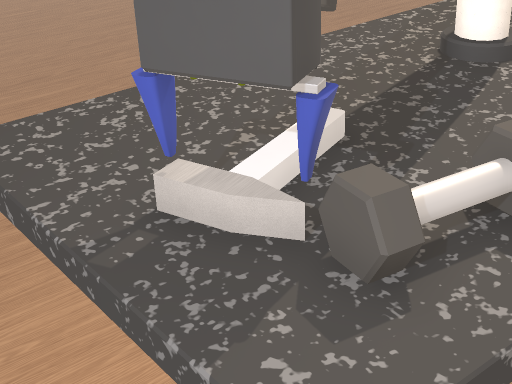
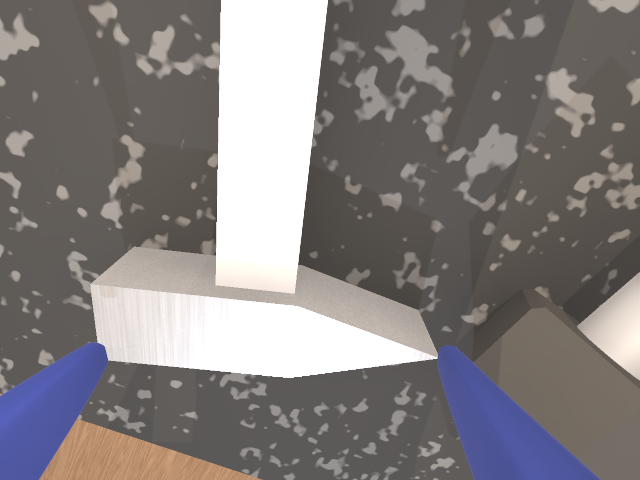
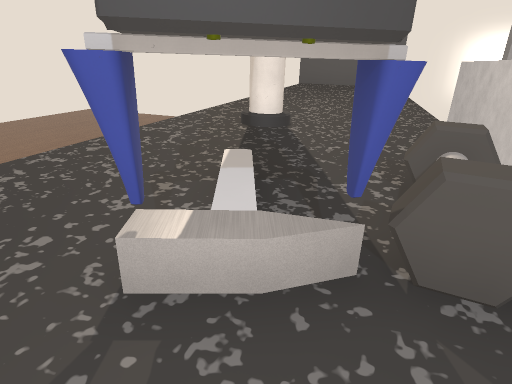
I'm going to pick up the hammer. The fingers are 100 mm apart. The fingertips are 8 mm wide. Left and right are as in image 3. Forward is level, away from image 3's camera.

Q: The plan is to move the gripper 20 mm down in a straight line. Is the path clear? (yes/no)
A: no
